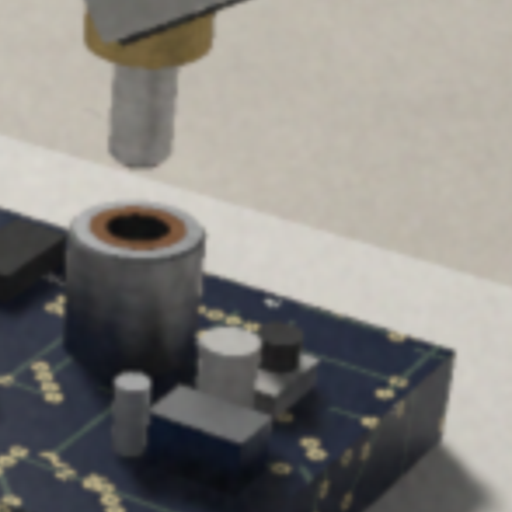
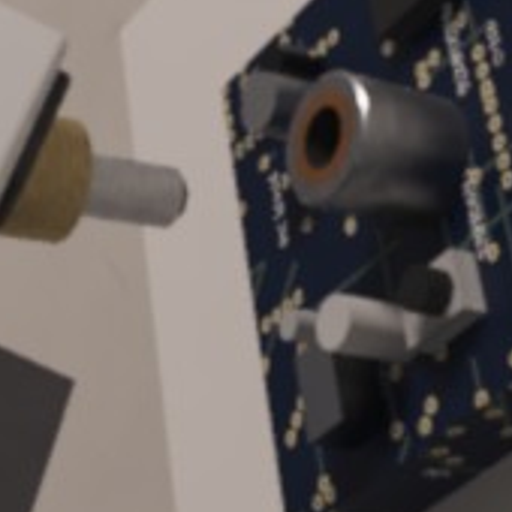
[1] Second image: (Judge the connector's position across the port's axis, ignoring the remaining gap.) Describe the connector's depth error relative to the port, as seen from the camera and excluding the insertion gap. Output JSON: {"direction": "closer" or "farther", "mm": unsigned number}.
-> {"direction": "farther", "mm": 3.9}
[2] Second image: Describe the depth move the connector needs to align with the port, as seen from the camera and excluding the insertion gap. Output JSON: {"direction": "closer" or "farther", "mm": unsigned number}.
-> {"direction": "closer", "mm": 3.9}
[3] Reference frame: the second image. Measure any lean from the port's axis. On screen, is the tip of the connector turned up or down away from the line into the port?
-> up
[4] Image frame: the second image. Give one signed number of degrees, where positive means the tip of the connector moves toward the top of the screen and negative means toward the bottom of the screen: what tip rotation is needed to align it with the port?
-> -3
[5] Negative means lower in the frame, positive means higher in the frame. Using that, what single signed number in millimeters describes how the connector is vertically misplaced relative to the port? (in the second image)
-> -8.3 mm
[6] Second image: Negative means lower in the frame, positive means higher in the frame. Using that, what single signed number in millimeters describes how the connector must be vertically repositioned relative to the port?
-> +8.3 mm
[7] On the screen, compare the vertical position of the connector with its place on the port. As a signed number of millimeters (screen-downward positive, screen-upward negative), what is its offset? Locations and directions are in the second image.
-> +8.3 mm
